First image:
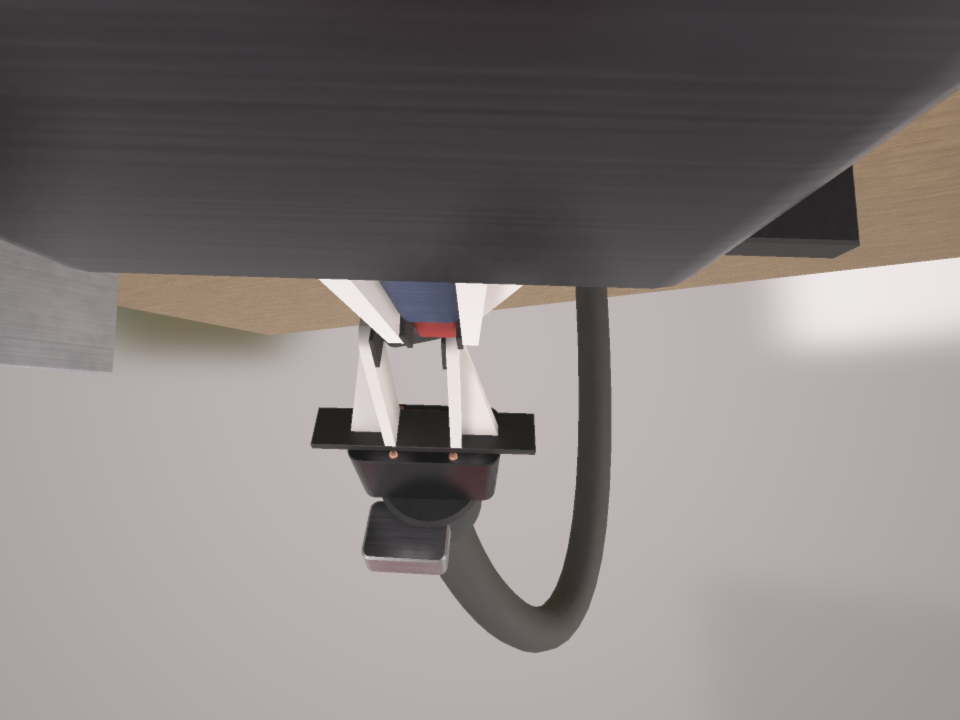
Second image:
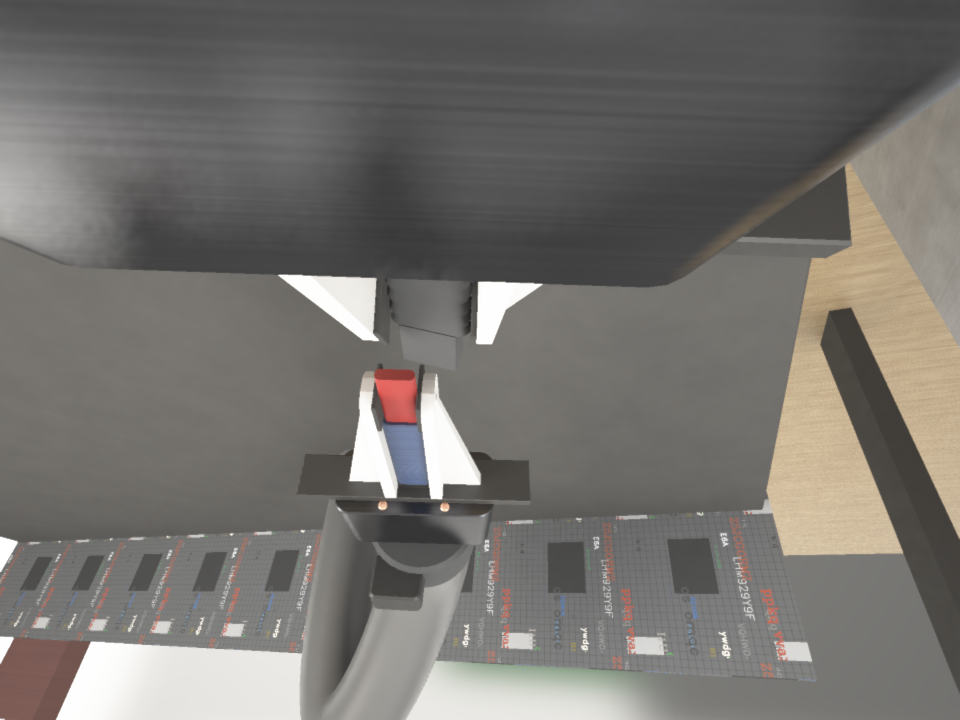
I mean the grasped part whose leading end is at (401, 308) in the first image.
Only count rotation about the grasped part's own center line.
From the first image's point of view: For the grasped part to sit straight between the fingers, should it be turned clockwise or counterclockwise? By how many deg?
clockwise, 13.2°
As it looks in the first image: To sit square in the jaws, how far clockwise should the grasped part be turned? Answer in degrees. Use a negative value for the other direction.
13.2
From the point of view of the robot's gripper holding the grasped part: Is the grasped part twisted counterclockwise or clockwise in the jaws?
clockwise
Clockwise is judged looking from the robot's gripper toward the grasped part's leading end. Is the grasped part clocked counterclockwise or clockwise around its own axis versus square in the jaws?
clockwise
